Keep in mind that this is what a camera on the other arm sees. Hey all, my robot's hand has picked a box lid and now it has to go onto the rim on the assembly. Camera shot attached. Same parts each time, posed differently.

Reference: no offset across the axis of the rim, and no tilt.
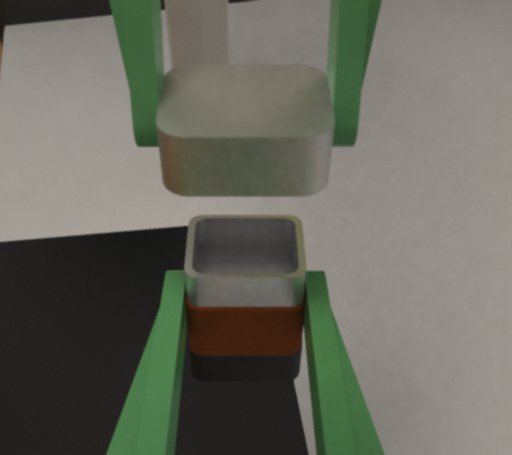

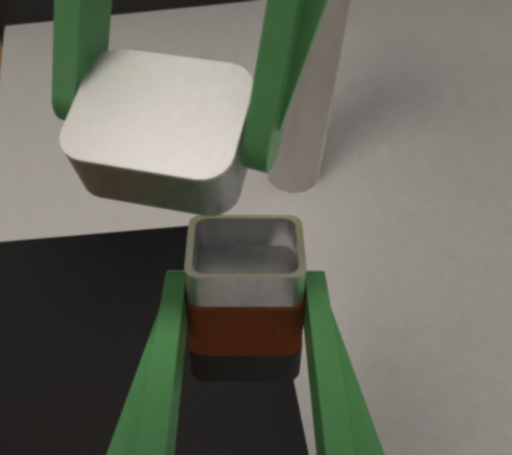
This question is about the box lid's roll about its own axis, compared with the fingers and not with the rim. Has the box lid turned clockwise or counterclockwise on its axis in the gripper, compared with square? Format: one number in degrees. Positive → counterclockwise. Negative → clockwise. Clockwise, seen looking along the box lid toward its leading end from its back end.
5

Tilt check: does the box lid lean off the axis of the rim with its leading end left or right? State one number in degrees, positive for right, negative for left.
6

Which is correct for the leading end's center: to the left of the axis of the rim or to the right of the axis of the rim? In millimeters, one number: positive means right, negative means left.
-13.9

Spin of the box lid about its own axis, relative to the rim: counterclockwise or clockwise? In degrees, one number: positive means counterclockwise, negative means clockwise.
-14
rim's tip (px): (245, 244)

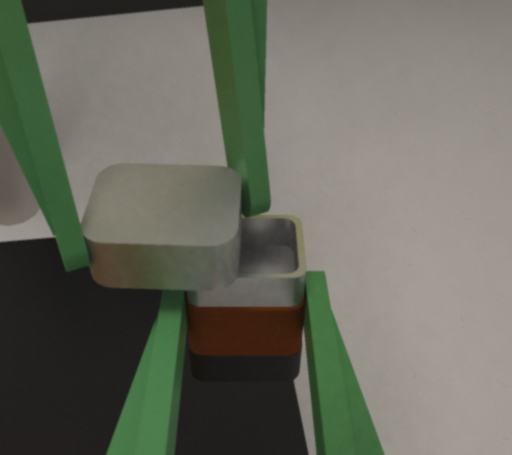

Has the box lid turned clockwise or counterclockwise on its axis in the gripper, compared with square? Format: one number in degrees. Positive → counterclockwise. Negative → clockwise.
-27

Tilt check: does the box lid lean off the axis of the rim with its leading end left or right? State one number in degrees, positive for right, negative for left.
0

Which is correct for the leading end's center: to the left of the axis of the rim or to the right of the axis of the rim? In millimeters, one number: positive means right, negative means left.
-16.2

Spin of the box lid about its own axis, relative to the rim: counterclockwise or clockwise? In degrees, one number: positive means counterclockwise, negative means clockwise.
-2
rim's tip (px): (245, 244)

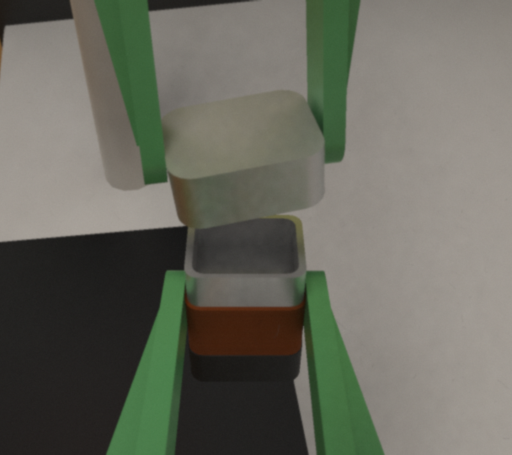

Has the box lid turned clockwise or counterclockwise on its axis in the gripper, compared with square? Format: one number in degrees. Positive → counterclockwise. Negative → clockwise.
0

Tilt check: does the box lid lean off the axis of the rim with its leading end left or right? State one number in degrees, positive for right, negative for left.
5

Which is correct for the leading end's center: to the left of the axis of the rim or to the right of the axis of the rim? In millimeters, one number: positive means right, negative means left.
-0.1

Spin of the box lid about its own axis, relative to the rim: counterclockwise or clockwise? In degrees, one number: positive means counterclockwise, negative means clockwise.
11
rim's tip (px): (245, 244)

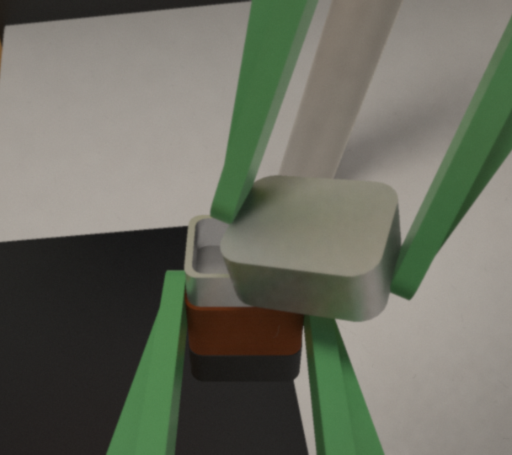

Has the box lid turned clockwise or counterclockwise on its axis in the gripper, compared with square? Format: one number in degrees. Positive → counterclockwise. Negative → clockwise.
2

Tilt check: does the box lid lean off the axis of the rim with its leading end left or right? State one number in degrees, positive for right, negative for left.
12

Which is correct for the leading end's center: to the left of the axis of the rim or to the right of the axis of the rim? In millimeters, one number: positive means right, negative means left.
15.2

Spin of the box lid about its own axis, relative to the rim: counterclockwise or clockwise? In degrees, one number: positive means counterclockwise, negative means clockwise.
-21
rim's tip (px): (245, 244)

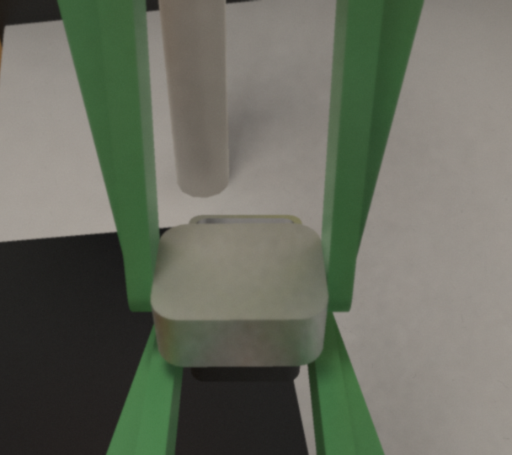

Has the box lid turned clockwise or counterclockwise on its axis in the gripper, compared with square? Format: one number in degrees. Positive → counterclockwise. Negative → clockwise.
0

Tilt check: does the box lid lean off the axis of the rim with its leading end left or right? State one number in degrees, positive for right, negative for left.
1

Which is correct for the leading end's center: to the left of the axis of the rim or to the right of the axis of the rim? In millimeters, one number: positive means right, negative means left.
-1.0

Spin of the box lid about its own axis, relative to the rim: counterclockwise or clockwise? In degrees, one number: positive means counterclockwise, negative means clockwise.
0
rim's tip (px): (245, 244)

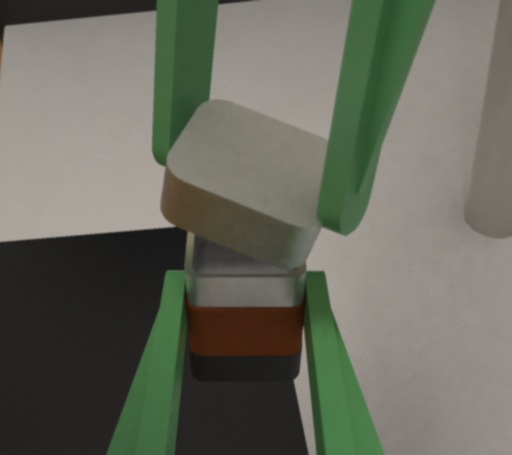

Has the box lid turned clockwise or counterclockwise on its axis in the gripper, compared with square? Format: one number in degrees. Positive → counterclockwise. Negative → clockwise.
17

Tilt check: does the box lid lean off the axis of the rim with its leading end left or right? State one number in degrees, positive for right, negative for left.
-11

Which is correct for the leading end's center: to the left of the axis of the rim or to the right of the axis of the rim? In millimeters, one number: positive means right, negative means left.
0.1

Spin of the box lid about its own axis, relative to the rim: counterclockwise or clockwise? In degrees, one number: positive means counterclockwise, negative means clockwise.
-19
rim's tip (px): (245, 244)

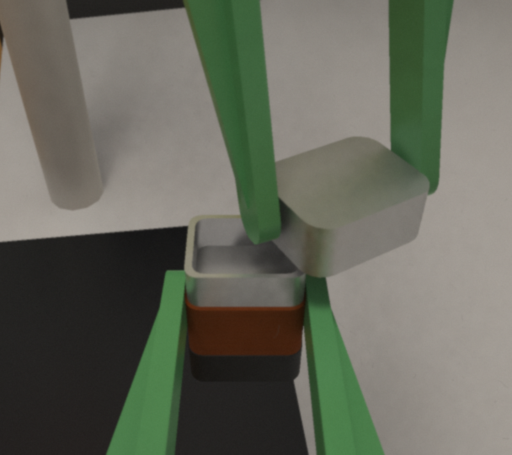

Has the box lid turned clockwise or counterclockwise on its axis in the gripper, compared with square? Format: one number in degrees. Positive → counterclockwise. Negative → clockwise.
9

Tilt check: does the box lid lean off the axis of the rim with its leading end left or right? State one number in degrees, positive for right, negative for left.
0

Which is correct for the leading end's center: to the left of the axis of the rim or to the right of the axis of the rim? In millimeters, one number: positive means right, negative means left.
19.5

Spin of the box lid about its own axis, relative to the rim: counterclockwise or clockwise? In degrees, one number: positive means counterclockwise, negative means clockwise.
31
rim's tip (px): (245, 244)
